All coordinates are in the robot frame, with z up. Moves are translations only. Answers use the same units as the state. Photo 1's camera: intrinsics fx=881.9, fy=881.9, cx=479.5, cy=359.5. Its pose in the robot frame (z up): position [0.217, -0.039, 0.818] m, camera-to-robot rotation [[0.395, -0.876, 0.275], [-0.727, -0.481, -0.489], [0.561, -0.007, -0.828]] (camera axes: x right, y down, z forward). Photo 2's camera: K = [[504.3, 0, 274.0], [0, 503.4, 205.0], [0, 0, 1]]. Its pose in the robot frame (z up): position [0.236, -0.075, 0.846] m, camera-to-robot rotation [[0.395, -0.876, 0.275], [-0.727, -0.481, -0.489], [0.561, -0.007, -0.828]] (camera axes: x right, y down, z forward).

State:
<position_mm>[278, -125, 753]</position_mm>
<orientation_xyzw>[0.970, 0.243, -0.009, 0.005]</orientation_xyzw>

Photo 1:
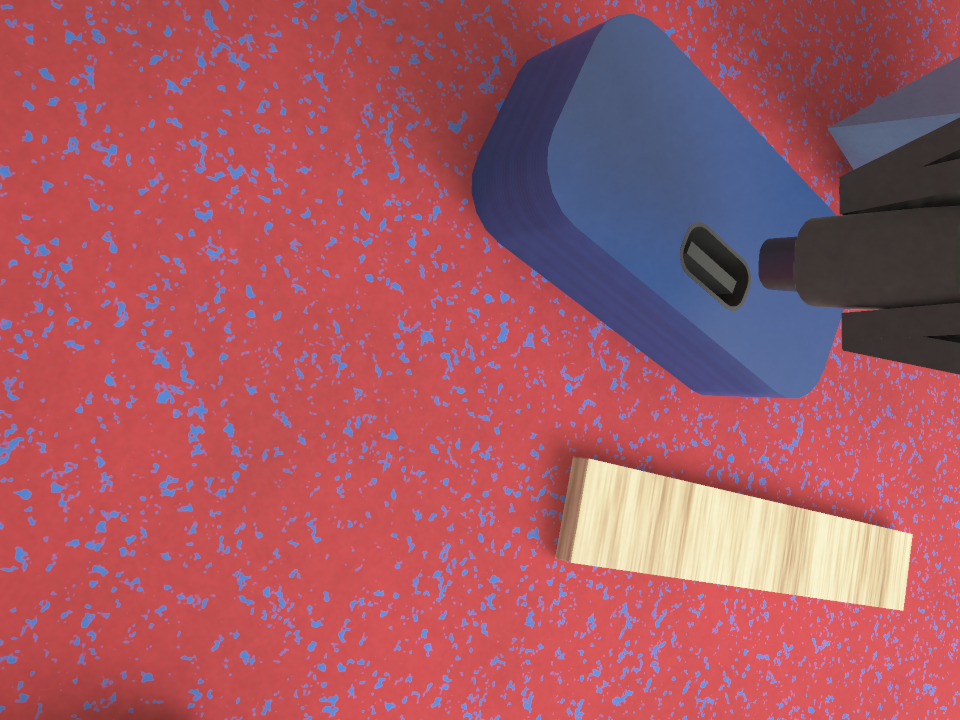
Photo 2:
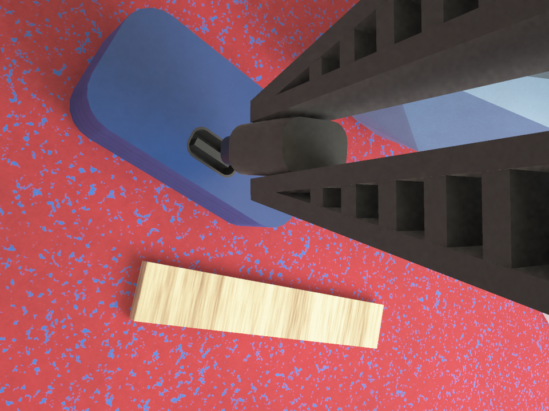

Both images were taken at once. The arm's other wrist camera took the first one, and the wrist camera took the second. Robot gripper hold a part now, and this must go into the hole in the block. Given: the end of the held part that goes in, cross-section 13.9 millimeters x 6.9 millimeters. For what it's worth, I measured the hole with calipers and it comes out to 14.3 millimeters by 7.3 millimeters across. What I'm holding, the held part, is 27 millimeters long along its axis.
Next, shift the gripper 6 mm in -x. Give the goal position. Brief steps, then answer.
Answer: Now at [278, -125, 753]
Move by [-6, 0, 0]
x: 278 - 6 = 272
y: -125 + 0 = -125
z: 753 + 0 = 753
So: [272, -125, 753]
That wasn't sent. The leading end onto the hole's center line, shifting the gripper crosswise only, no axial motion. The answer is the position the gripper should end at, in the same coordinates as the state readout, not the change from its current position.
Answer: [277, -122, 753]
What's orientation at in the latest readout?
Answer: [0.970, 0.243, -0.009, 0.005]
